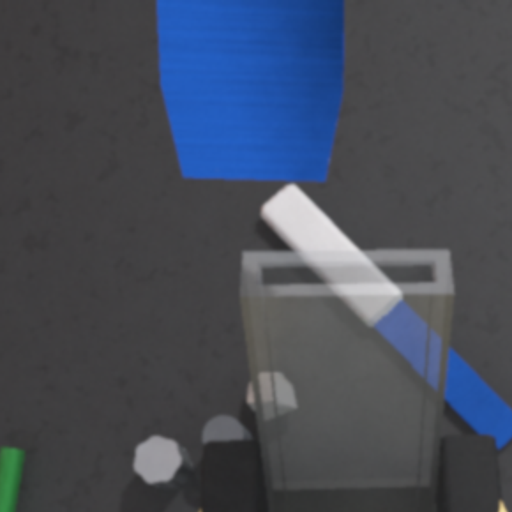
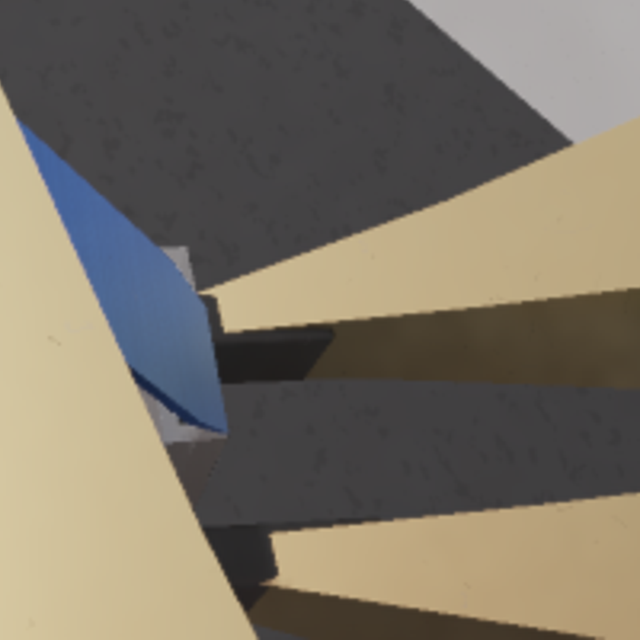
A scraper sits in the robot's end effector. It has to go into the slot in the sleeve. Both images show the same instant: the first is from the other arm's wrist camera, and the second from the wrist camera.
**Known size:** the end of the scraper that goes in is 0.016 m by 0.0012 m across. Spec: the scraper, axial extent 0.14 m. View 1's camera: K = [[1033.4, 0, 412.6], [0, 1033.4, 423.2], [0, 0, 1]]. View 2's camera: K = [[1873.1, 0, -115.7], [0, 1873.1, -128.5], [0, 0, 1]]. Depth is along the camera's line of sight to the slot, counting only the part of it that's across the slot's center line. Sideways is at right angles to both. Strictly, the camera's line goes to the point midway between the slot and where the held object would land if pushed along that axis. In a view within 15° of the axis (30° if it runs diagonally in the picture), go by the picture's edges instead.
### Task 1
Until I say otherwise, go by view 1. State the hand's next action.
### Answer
Swing the scraper's back end 4° left and 32° toward the camera, pivoting on its tip. Roll it 2° counterclockwise, as seen from its back end. Shift the scraper 8 mm right. Then push it straight in.

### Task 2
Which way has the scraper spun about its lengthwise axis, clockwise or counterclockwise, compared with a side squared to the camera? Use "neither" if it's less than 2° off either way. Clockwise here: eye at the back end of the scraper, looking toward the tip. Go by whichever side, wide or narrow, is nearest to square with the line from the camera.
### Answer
clockwise
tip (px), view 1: x=254, y=179
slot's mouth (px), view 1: x=347, y=272
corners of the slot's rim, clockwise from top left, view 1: x=261, y=264, x=431, y=262, x=433, y=280, x=260, y=282
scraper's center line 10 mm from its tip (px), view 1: x=252, y=63
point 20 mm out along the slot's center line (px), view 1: x=343, y=102
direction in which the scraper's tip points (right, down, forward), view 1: [-0.03, 0.94, 0.33]
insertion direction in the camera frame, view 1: [-0.03, 0.61, 0.79]
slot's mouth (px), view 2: x=176, y=341
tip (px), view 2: x=213, y=369
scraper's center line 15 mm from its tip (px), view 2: x=149, y=314
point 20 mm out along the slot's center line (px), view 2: x=208, y=253
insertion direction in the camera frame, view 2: [-0.03, 0.62, 0.79]
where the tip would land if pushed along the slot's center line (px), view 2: x=193, y=417
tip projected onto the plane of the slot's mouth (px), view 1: x=265, y=274
